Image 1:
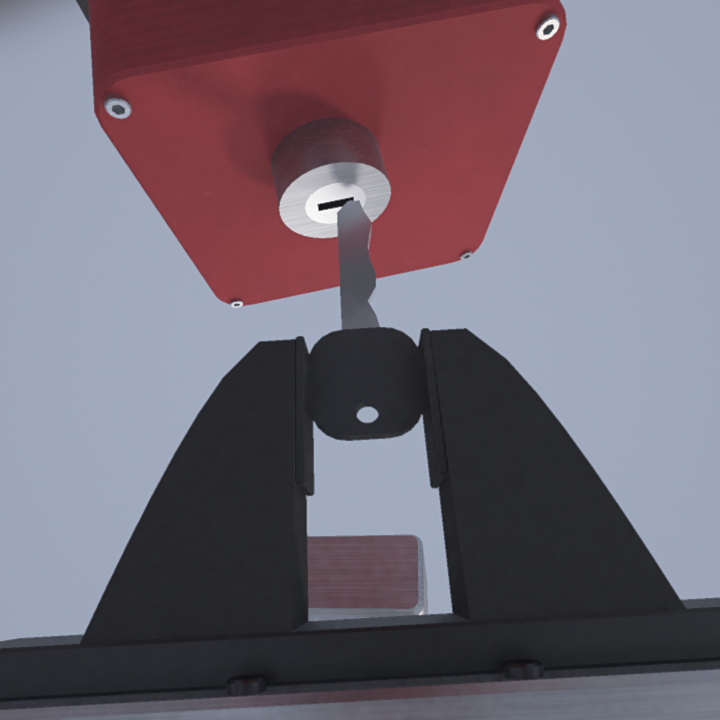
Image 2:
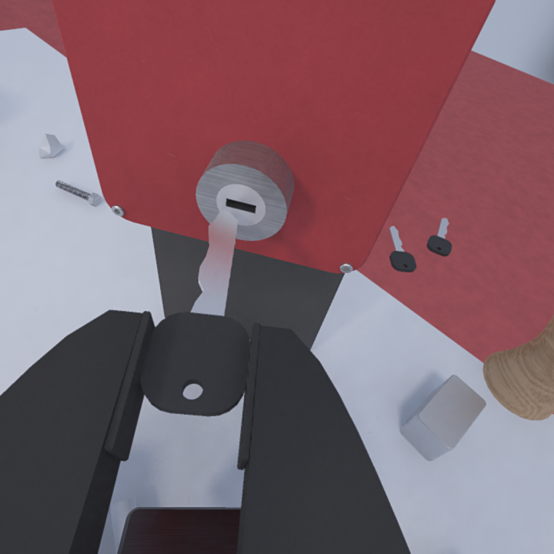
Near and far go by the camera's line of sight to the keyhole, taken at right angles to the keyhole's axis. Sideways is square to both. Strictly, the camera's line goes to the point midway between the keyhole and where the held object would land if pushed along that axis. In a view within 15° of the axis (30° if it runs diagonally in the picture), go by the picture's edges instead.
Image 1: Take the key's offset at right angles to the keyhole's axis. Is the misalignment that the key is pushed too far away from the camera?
No

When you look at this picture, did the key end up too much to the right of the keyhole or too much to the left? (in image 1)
right

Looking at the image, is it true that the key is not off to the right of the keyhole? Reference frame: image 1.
No

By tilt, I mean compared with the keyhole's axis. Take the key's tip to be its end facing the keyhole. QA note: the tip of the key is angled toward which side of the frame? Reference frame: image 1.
Right

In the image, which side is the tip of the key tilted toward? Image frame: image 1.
Right

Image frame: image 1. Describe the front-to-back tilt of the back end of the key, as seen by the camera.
Leaning toward the camera
